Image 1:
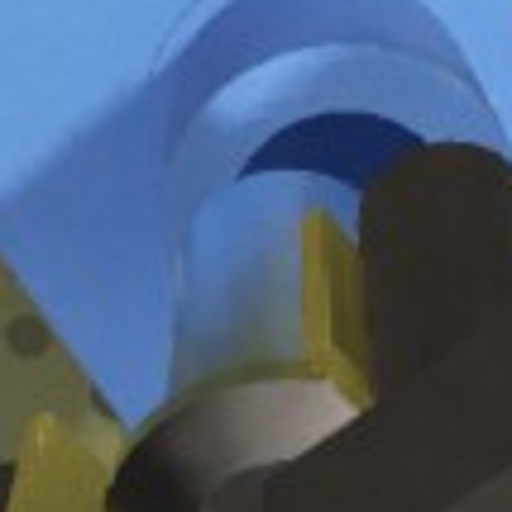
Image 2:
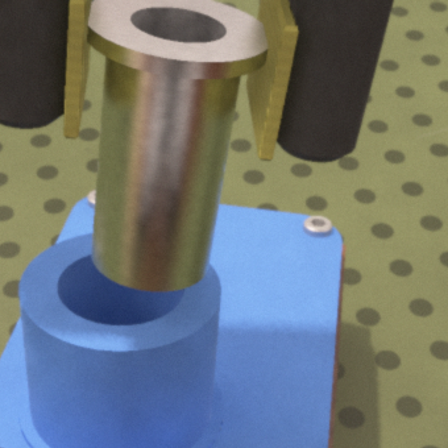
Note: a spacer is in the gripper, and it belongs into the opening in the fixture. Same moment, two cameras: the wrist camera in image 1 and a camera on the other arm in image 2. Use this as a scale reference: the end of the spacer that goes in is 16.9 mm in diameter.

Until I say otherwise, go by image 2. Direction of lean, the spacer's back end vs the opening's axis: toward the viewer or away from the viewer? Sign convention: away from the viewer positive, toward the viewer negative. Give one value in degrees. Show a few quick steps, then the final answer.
If it were straight, the spacer would be seen about 55° from end-on
It's seen about 58° from end-on
Its back end leans 58 - 55 = 3° away from the viewer, so its tip points toward the viewer
Final answer: 3
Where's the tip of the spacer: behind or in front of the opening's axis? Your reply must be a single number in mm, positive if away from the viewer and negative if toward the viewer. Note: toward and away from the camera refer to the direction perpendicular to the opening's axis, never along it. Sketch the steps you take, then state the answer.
Image 2: tip at (150, 257), opening at (121, 286)
Image 1: tip at (288, 265), opening at (342, 218)
Let g be the gap along the axis, d the offset away from image 2's camera, and s the offset to the right in image 2
s ≈ 4.3 mm
In image 2 it looks 4.0 mm out along the axis: 0.81 g + 0.59 d - 0.01 s = 4.0
In image 1 it looks 2.7 mm out along the axis: 0.4 g + 0.79 d + 0.46 s = 2.7
Solving: g = 6.9 mm, d = -2.6 mm
Final answer: -2.6
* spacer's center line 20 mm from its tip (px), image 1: (290, 411)
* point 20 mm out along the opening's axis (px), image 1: (366, 328)
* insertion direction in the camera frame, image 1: [-0.03, -0.37, 0.93]
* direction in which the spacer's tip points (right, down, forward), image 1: [0.01, -0.45, 0.89]
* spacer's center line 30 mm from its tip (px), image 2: (175, 51)
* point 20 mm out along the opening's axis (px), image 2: (120, 166)
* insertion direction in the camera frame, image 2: [-0.05, 0.74, 0.67]
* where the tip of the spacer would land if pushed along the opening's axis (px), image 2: (149, 296)
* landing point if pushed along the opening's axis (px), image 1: (284, 231)
